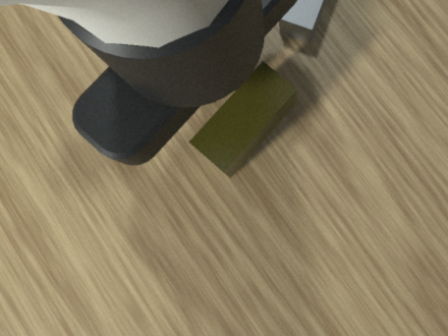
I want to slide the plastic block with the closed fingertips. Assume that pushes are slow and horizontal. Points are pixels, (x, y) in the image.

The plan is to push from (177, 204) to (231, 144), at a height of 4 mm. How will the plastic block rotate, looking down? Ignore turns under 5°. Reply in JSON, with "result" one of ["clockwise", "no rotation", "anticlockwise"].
{"result": "no rotation"}
